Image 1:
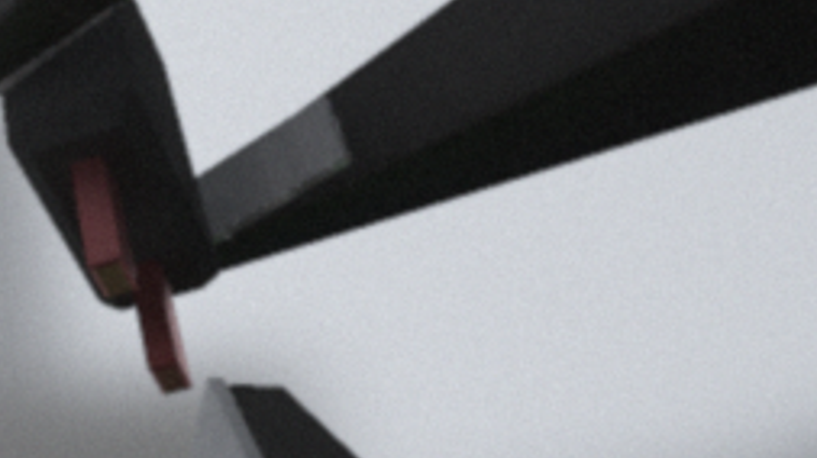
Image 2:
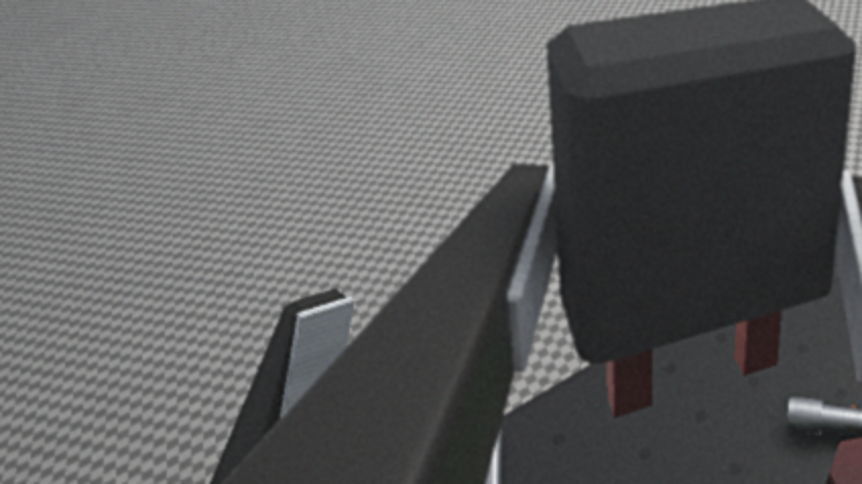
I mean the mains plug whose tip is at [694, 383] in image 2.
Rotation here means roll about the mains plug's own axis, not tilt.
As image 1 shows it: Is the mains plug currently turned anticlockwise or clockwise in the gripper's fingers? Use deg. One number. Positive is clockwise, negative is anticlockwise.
22
